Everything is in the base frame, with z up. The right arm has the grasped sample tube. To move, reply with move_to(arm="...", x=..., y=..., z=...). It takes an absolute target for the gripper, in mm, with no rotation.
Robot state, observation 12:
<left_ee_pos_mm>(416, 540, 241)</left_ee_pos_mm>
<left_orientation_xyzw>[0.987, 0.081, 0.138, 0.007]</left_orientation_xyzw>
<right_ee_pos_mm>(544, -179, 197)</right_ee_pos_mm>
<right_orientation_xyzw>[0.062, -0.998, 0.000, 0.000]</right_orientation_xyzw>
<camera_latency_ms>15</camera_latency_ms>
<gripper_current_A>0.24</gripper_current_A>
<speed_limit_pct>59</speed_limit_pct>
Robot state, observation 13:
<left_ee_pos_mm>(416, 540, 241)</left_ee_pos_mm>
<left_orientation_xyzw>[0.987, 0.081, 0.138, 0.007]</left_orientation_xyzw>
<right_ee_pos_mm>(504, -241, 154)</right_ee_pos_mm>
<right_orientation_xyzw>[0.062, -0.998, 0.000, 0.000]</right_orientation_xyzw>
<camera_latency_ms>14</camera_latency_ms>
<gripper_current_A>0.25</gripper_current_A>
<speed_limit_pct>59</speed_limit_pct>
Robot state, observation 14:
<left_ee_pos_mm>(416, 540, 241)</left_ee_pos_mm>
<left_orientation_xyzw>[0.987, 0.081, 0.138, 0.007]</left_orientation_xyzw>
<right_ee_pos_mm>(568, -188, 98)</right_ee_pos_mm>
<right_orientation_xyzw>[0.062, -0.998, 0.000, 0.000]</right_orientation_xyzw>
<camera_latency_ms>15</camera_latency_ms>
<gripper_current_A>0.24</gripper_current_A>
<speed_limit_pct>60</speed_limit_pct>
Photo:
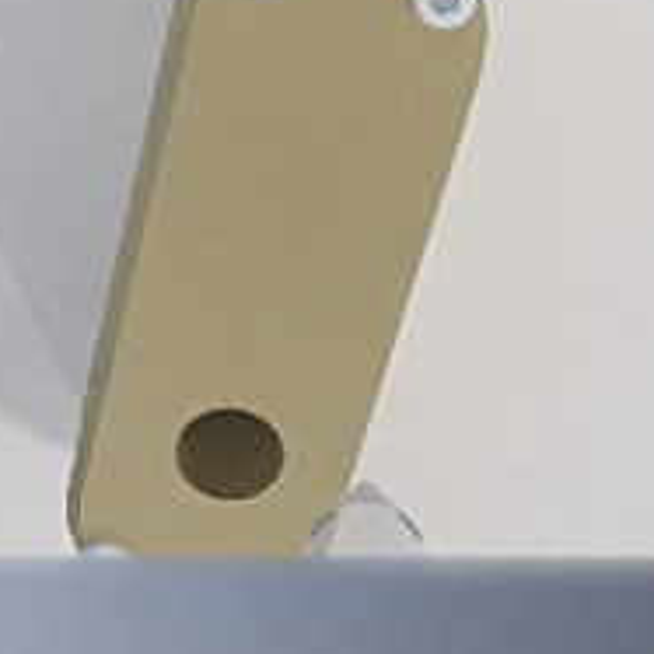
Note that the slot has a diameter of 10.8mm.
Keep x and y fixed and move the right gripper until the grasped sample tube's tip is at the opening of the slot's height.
move_to(arm="right", x=568, y=-188, z=66)
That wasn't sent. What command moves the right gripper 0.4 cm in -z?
move_to(arm="right", x=568, y=-188, z=94)
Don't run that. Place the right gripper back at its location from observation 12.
move_to(arm="right", x=544, y=-179, z=197)
